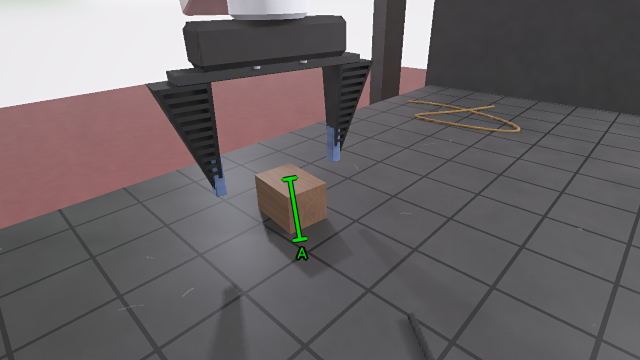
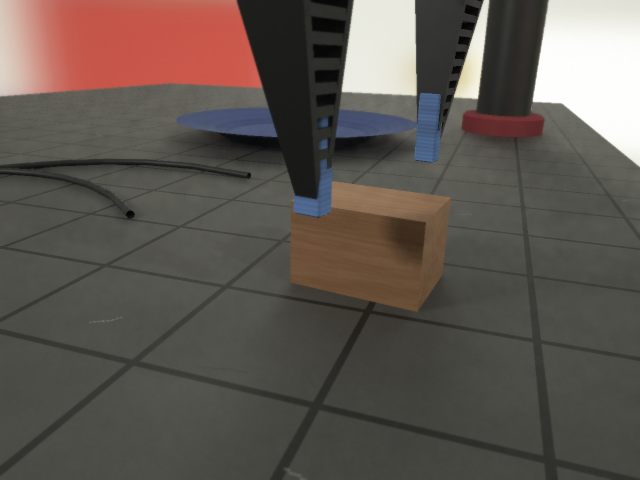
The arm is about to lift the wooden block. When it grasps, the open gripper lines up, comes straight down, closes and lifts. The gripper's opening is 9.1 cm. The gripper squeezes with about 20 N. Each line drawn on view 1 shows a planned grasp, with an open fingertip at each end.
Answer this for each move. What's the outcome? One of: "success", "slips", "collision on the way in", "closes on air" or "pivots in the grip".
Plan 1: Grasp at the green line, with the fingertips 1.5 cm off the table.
success
